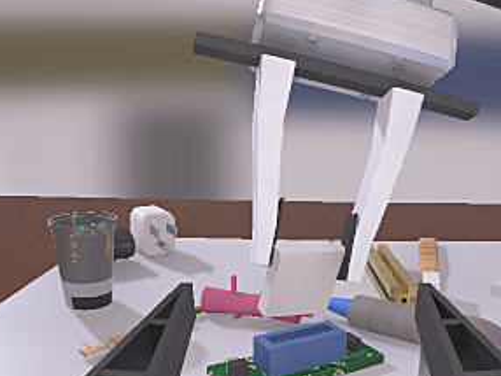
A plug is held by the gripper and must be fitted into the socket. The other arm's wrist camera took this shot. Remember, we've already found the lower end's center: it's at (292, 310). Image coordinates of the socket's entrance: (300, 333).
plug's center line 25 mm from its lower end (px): (307, 257)
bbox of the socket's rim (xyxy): [265, 323, 335, 343]
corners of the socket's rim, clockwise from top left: (265, 337), (325, 323), (335, 329), (273, 343)
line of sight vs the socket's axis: 66 degrees
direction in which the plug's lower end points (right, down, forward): [-0.25, 0.90, 0.35]
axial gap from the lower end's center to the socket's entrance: 0.010 m
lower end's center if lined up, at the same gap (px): (300, 311)
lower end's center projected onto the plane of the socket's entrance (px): (292, 332)
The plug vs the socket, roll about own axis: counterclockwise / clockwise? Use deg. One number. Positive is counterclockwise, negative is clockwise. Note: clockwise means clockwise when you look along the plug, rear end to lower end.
-2
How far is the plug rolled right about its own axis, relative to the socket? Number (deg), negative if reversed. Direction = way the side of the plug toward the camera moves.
-2
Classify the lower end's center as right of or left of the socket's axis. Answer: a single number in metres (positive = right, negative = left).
-0.003
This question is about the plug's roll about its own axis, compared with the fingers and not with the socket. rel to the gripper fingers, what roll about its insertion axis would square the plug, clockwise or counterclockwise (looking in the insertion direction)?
clockwise
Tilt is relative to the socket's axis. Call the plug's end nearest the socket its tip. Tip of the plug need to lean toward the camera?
Yes
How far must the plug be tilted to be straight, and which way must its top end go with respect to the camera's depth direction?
13 degrees, top end away from the camera
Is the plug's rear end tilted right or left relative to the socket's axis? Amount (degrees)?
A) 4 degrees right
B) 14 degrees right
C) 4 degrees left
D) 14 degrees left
B
